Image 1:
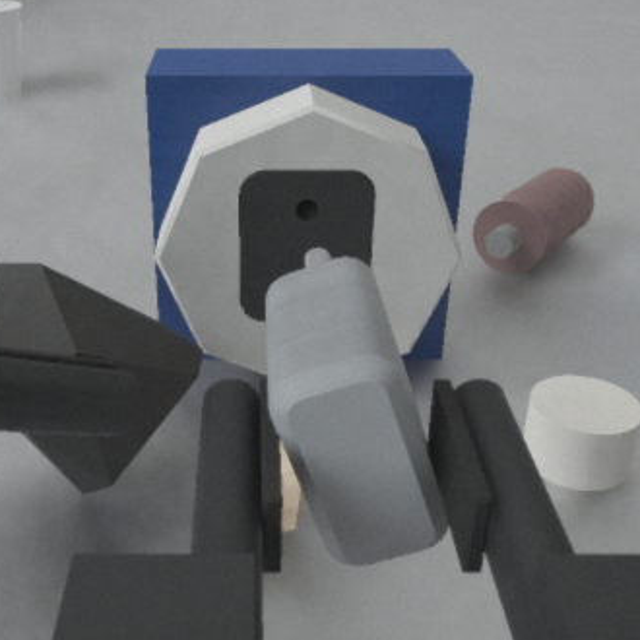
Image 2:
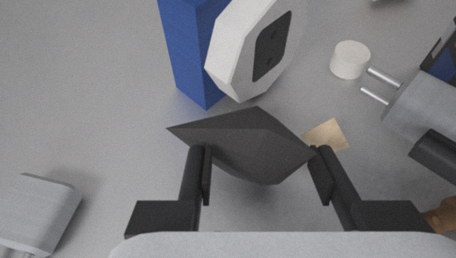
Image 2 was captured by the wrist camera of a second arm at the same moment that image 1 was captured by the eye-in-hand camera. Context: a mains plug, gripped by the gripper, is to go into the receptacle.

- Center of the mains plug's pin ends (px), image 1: (334, 305)
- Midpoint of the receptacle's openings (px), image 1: (305, 249)
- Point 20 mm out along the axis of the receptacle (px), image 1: (310, 287)
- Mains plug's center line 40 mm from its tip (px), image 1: (357, 437)
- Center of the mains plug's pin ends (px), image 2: (364, 79)
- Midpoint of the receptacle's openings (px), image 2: (271, 48)
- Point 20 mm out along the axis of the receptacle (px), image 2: (300, 66)
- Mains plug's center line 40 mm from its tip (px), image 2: (451, 128)
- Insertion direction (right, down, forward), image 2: [-0.72, -0.58, 0.39]
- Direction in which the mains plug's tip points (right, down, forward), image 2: [-0.72, -0.58, 0.39]
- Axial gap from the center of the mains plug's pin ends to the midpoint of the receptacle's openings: 52.1 mm
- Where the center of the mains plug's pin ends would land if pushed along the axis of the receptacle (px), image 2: (276, 29)
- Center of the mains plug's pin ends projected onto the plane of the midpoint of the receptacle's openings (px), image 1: (316, 199)
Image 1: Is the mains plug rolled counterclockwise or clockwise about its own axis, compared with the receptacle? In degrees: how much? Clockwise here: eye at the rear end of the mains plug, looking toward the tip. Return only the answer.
Counterclockwise, 19.9 degrees
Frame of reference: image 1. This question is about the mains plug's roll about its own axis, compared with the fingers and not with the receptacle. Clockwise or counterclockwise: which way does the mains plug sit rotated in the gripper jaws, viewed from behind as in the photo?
Counterclockwise
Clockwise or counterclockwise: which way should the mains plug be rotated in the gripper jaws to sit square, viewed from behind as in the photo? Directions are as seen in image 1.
Clockwise
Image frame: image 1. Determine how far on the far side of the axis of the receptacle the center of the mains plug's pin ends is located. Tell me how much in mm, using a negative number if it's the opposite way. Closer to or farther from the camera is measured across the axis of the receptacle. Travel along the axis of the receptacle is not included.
-11.5
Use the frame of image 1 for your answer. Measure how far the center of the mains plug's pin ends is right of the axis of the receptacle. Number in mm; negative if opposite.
+4.0
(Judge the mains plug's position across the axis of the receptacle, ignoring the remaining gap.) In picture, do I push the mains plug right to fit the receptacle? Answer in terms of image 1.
No
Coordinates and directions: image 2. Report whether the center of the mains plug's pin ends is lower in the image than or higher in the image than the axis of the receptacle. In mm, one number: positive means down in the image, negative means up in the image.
-10.1
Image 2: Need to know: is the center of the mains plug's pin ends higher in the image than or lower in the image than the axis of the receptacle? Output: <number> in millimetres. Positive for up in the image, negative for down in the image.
+10.1
